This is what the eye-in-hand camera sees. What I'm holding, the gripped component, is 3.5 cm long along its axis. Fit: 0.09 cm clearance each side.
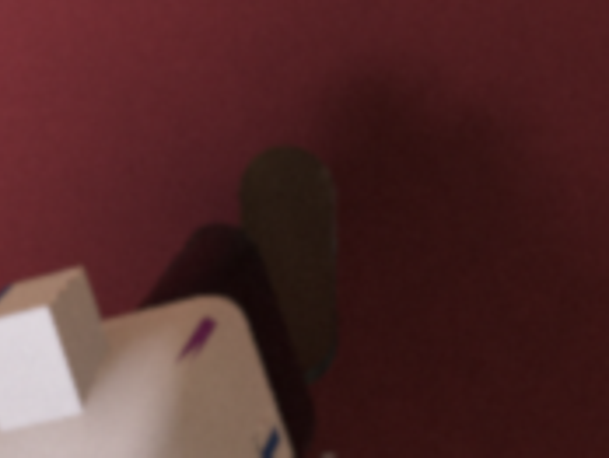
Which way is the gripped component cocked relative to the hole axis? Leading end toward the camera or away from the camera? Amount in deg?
1° toward

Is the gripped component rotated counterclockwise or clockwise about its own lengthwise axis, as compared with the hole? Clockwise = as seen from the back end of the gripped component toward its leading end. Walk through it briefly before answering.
Across its leading end, its midline runs from [214, 225] to [290, 444]
Matched to the hole, that would run from [249, 223] to [255, 444]
So it's rolled about 19° counterclockwise
Final answer: Counterclockwise

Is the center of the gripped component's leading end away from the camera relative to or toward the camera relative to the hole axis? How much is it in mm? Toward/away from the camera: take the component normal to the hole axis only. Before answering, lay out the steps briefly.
Leading end at [252, 334], hole at [288, 266]
Gap along the axis ≈ 9.7 mm
Pushed straight in, it lands at [248, 279]
Its miss has a component of 9.7 px away from the camera
Scale that way ≈ 12.91 px/mm
Offset = 9.7 / 12.91 = 0.8 mm
Final answer: 0.8 mm away

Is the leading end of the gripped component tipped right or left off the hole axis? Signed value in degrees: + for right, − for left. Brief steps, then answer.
Leading end at [252, 334]
10 mm back along its center line: [213, 403]
If it were straight, that would be at [257, 401]
The difference has a component of 44.5 px left
At about 15.19 px/mm, that's 44.5 / 15.19 = 2.9 mm
Its back end leans asin(2.9 / 10) = 17° that way, so its leading end points right
Final answer: +17

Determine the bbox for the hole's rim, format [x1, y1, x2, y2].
[239, 146, 337, 387]

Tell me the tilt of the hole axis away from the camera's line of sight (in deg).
21

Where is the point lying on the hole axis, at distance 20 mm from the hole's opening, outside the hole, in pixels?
[304, 387]
